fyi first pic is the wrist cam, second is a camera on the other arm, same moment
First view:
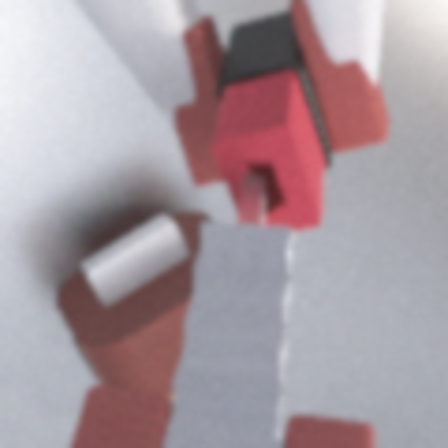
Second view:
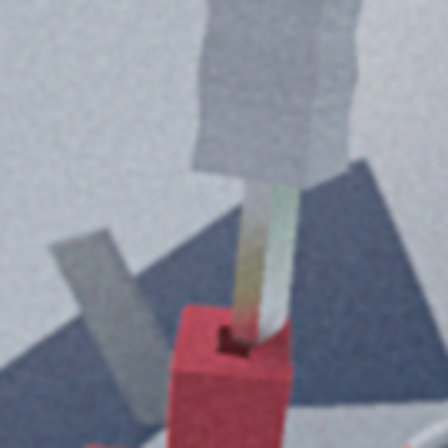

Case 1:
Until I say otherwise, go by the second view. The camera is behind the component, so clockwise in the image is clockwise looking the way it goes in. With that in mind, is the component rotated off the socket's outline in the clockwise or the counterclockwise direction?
It's rotated off in the clockwise direction.
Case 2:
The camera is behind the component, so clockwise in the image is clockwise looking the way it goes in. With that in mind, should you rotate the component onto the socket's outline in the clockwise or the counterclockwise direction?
Rotate it in the counterclockwise direction.
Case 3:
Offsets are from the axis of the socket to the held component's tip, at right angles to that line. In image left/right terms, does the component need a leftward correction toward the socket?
Yes
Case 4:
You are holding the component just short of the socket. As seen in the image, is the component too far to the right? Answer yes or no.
Yes
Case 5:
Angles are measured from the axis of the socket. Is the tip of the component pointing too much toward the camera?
Yes
